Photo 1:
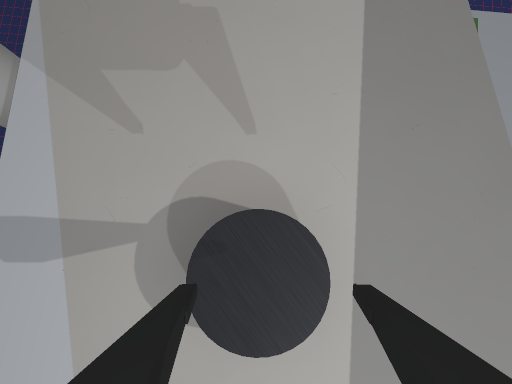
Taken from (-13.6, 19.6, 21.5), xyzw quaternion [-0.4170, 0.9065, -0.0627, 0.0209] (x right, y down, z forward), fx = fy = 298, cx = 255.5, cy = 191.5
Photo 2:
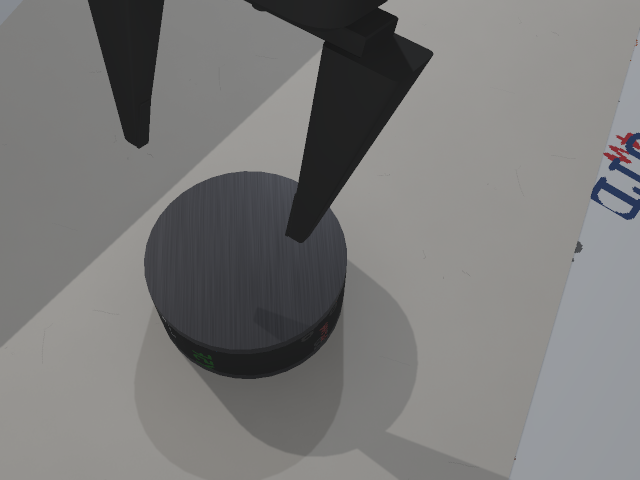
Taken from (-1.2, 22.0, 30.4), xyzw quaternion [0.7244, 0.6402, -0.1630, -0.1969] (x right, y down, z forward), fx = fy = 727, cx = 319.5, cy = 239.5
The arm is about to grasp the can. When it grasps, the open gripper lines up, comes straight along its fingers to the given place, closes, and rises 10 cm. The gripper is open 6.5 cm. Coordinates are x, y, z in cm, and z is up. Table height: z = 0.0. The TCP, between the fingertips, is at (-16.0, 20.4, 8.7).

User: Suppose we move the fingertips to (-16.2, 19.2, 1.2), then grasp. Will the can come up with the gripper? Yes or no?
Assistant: No

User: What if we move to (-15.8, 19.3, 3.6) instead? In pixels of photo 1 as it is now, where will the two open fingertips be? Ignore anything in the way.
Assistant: (225, 256) and (335, 256)

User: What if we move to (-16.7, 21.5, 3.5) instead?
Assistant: (206, 294) and (317, 294)

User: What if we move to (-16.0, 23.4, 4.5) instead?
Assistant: (168, 311) and (287, 311)

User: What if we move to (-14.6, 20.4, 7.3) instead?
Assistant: (183, 259) and (322, 260)

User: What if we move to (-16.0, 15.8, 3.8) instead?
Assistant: (272, 220) and (381, 220)

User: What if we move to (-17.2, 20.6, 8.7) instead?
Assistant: (212, 315) and (369, 315)

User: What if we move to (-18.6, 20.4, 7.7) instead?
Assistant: (238, 330) and (385, 330)

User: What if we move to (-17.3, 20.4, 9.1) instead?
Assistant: (216, 316) and (378, 316)
